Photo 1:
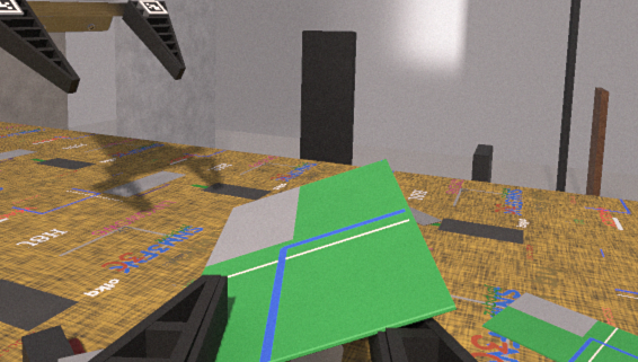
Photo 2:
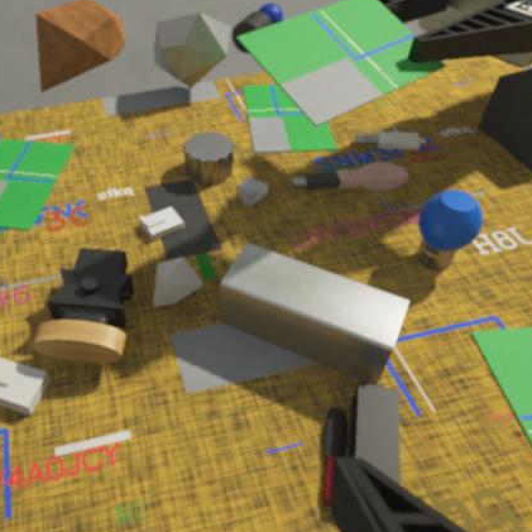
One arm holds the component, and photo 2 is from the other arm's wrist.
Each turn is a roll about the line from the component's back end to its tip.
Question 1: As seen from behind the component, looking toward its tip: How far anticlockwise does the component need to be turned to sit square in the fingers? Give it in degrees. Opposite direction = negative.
-19.9
